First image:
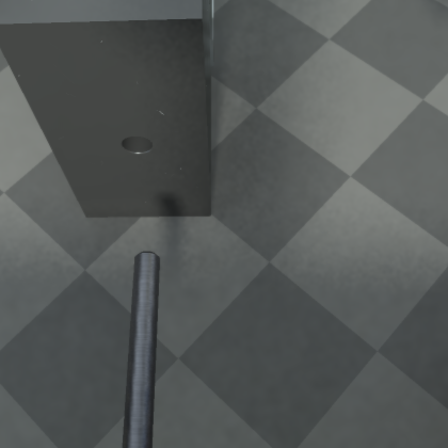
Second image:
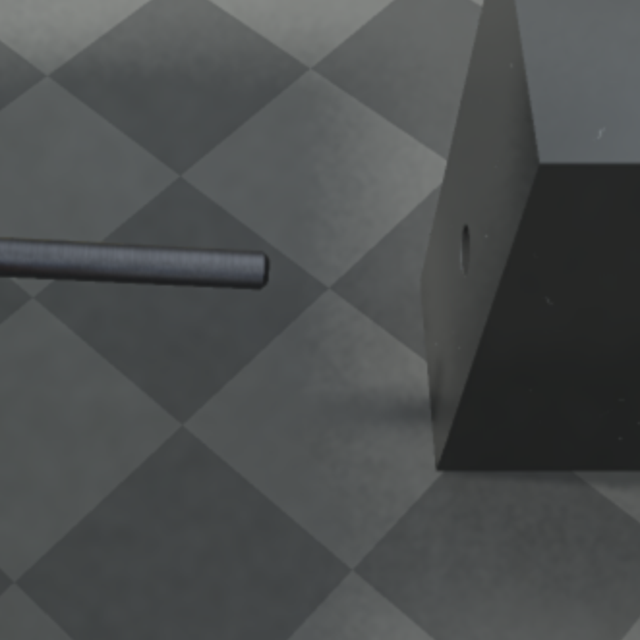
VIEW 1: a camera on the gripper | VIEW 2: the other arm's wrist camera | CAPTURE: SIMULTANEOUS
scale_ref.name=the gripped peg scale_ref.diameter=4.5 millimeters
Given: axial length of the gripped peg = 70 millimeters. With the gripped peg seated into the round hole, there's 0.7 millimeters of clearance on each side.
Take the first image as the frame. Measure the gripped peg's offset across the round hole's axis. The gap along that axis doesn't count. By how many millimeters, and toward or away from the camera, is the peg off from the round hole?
0.6 mm toward the camera.
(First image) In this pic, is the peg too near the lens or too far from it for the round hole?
Too near
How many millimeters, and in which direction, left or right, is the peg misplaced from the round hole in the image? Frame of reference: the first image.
2.9 mm, right
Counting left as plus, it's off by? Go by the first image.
-2.9 mm
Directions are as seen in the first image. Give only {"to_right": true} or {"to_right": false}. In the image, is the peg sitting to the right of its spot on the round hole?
{"to_right": true}
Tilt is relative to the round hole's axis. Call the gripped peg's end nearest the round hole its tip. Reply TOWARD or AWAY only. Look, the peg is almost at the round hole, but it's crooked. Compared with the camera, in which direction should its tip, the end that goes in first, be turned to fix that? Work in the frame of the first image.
TOWARD
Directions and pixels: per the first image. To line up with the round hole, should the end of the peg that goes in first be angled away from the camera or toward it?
toward
